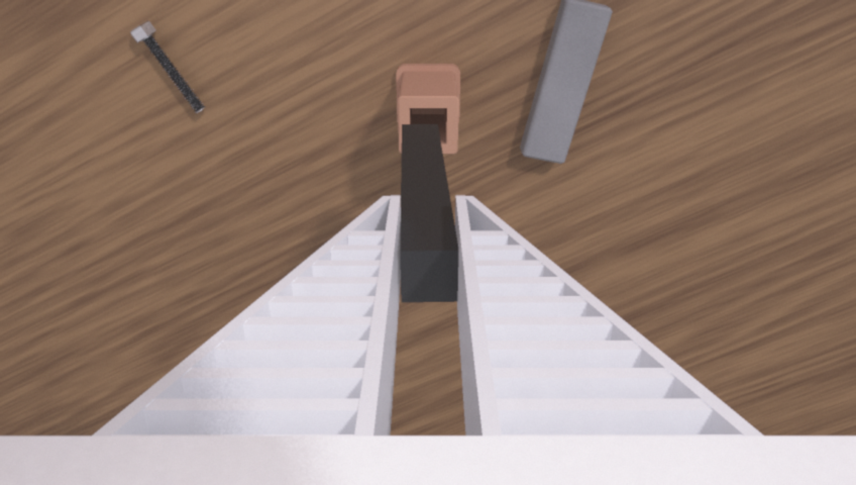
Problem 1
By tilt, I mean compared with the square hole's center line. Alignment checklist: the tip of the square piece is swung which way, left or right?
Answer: left
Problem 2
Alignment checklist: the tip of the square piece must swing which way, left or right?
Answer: right
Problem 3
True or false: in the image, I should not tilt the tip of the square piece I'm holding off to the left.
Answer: True
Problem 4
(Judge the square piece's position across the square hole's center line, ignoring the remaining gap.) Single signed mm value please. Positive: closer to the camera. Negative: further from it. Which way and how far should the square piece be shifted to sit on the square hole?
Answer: -2
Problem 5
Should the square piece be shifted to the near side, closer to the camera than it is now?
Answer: No
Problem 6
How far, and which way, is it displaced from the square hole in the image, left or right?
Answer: 3 mm left
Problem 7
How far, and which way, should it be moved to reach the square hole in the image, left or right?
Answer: 3 mm right
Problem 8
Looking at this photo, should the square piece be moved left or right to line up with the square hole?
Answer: It should be moved right.
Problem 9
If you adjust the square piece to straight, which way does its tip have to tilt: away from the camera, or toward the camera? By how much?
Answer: Toward the camera, 2.3 degrees
